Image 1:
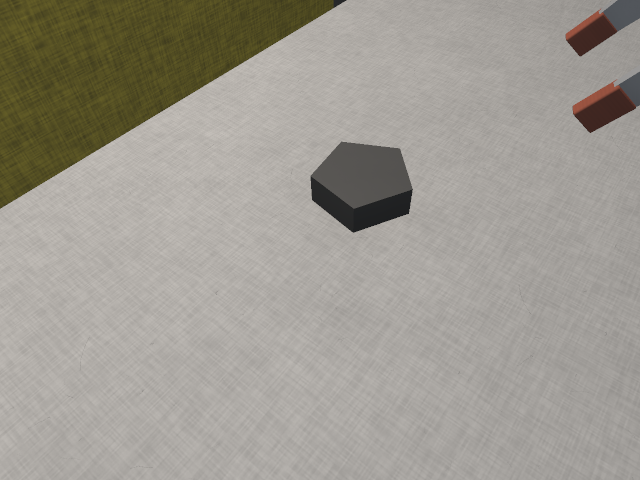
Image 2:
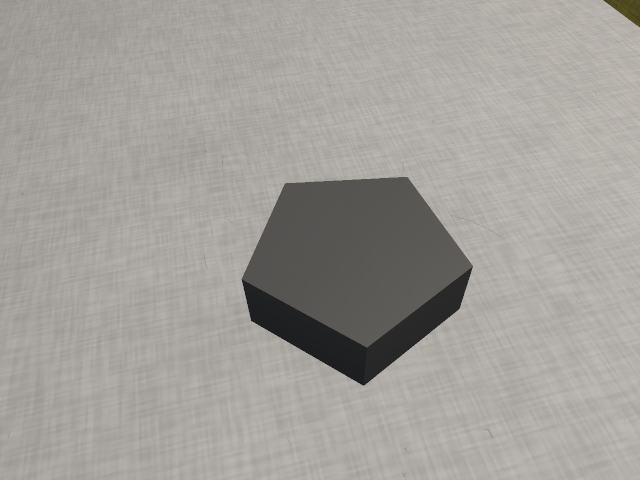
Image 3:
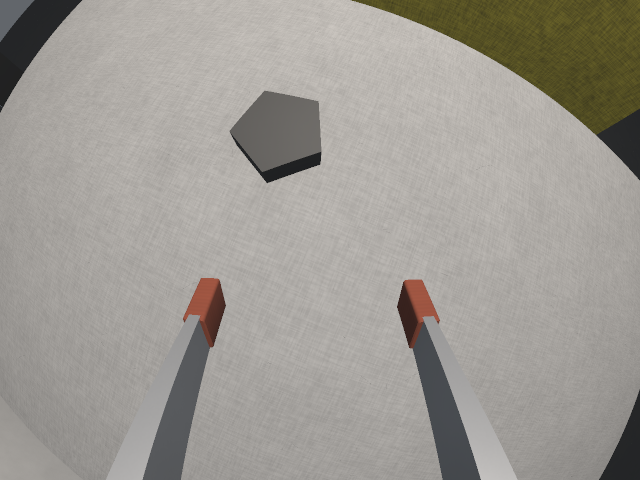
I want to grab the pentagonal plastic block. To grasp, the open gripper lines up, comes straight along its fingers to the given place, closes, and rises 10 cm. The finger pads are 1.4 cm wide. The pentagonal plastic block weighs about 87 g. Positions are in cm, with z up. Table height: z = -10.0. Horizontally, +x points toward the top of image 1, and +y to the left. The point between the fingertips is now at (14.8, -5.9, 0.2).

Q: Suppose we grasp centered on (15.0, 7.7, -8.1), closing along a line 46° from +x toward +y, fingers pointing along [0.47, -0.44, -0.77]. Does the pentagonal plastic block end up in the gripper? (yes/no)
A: yes
